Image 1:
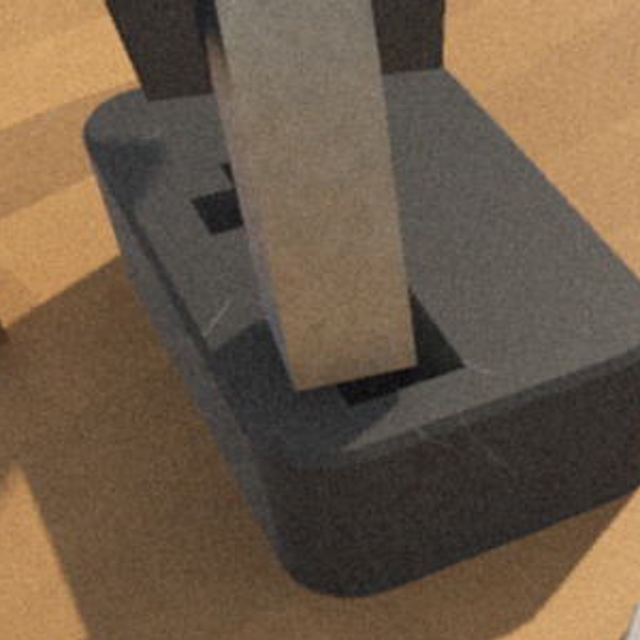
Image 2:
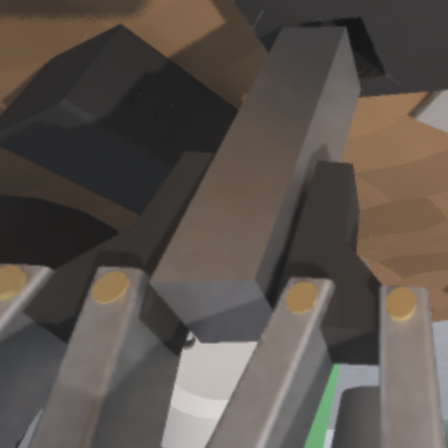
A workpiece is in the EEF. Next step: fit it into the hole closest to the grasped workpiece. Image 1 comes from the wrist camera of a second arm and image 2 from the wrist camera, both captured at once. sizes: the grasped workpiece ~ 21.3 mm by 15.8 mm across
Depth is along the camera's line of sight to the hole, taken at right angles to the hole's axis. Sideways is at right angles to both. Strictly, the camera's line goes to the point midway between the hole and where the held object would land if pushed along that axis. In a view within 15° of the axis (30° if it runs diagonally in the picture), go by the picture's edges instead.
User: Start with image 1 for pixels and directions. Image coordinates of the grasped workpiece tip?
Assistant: (337, 335)
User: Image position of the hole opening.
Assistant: (374, 337)
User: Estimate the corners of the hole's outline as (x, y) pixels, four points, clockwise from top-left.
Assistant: (288, 310), (398, 276), (464, 366), (349, 405)
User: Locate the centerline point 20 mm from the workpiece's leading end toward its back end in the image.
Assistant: (313, 196)
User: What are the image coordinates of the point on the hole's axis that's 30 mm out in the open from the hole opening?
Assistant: (343, 139)
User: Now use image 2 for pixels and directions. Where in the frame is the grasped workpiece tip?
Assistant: (323, 59)
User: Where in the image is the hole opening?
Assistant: (344, 51)
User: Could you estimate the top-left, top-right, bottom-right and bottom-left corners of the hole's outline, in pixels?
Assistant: (297, 24), (360, 17), (386, 76), (329, 81)
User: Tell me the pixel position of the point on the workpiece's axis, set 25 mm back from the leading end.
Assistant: (296, 131)
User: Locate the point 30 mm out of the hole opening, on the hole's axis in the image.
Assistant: (314, 146)
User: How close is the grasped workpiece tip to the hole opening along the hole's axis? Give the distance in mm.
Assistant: 2.4 mm
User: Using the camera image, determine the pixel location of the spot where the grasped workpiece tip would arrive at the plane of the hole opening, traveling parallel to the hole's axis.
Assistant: (325, 53)
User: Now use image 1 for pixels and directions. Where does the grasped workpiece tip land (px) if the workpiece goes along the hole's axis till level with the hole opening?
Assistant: (339, 349)
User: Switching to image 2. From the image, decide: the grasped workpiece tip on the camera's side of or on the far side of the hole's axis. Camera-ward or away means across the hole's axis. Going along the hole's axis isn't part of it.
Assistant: far side
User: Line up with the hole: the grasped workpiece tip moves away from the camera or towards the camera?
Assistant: towards
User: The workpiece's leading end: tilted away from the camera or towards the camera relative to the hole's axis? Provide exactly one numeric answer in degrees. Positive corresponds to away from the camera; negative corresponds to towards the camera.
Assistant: 6.5
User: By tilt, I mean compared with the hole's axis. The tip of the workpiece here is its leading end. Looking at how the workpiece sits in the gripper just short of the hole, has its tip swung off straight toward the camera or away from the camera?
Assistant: Its tip has swung 6.5° away from the camera.
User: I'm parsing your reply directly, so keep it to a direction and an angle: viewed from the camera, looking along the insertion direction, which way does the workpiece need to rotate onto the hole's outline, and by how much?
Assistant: counterclockwise 7.4°
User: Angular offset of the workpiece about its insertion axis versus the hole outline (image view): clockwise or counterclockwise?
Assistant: clockwise
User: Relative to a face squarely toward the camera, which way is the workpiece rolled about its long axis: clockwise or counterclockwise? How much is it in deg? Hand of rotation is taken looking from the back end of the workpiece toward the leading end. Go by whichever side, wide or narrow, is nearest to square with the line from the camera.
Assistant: 27.5 degrees counterclockwise
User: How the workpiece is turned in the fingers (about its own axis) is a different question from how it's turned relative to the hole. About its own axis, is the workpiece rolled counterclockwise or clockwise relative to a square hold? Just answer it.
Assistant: counterclockwise
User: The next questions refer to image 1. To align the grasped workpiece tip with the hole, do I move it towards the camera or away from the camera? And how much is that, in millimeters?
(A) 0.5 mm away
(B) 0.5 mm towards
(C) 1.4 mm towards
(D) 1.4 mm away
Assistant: D
